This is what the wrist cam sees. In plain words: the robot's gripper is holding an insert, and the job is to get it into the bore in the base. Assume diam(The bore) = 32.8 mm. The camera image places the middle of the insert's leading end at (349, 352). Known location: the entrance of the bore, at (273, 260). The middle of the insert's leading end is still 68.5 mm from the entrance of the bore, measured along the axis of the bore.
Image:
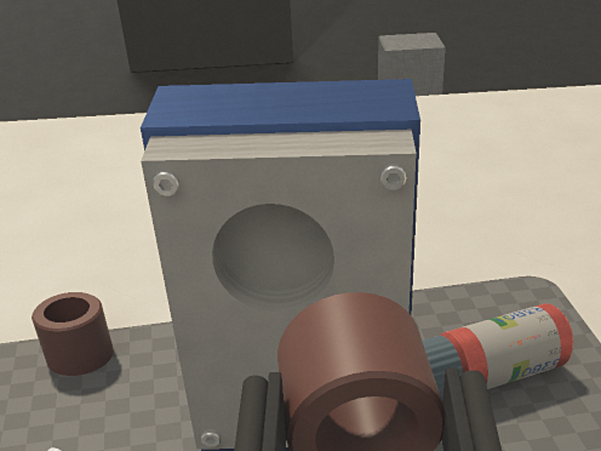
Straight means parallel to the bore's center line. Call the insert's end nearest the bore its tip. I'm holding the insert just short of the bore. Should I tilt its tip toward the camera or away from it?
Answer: Away from the camera.

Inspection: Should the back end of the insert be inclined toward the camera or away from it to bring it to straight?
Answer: The back end should be inclined 2° toward the camera.

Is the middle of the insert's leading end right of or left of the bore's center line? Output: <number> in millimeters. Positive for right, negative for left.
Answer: 17.6

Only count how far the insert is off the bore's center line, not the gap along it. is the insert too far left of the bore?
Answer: no

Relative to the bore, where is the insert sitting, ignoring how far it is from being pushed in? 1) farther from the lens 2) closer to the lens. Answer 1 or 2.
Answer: 2

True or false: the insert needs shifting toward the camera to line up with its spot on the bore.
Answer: False

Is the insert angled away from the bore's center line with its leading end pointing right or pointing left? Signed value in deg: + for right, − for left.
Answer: -7

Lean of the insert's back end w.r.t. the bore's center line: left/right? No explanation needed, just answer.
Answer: Right
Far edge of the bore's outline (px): (273, 311)
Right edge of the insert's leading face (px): (419, 350)
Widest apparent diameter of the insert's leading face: 144 px
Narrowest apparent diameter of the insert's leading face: 111 px
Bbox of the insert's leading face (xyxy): [277, 292, 420, 406]
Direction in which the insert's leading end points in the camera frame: [-0.12, -0.69, 0.71]
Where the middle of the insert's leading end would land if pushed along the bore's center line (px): (344, 188)
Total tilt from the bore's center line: 7°
